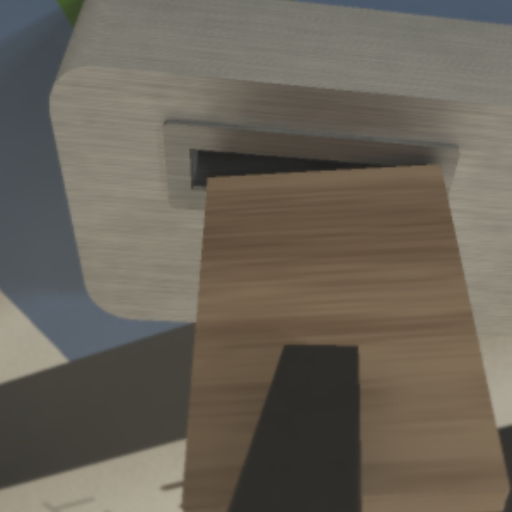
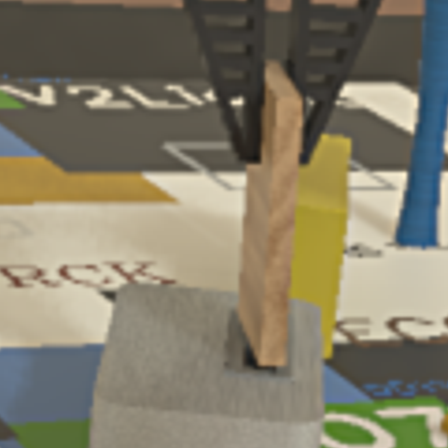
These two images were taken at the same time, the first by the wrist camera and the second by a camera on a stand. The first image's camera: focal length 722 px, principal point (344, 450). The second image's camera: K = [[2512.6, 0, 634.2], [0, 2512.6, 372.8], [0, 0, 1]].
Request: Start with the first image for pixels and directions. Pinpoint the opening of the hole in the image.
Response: (311, 179)
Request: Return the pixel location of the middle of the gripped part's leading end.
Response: (325, 185)
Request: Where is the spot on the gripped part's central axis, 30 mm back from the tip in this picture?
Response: (332, 303)
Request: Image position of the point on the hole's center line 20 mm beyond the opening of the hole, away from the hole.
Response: (315, 249)
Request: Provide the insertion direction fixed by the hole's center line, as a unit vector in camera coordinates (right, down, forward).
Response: [-0.06, -0.80, 0.59]
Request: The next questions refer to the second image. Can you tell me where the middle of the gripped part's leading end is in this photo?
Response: (260, 339)
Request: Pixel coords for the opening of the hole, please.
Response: (260, 341)
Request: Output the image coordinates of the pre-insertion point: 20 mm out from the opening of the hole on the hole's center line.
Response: (268, 267)
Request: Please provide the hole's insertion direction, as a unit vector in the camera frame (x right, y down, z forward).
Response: [-0.16, 0.94, 0.31]
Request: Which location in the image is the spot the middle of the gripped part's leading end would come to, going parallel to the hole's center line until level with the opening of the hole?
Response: (259, 344)
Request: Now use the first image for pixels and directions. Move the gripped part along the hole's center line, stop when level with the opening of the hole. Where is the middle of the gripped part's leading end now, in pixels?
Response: (324, 180)
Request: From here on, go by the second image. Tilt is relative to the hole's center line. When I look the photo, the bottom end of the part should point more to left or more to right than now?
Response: left
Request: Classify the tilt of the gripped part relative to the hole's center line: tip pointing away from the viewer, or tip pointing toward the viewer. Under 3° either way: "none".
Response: none
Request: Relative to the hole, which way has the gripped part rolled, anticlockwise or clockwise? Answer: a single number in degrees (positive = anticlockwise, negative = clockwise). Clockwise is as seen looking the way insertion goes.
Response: 8.8
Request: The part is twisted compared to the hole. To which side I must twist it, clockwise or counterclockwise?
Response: Clockwise
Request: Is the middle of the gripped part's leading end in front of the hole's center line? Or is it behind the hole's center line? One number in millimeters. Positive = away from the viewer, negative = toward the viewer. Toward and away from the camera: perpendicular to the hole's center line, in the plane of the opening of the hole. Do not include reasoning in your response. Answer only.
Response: -2.4
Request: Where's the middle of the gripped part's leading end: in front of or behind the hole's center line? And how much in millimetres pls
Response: In front, 2.4 mm
